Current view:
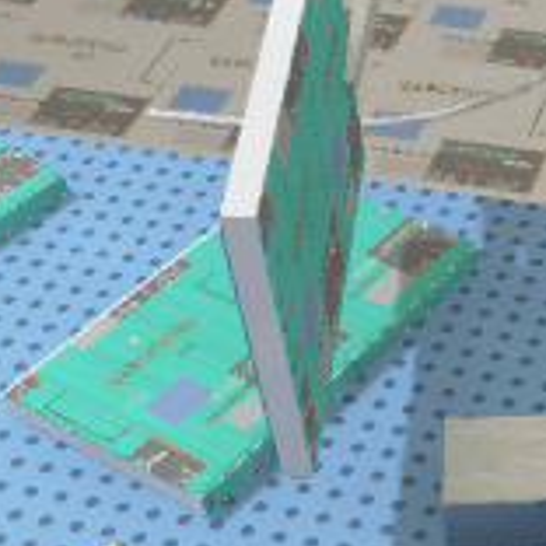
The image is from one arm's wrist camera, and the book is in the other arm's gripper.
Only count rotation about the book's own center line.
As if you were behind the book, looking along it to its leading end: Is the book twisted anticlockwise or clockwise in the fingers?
clockwise
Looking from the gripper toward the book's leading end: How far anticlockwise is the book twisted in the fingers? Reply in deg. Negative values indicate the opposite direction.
-4
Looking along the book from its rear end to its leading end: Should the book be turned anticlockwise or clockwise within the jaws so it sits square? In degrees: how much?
4° anticlockwise
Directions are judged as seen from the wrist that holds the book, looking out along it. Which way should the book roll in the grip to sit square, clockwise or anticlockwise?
anticlockwise
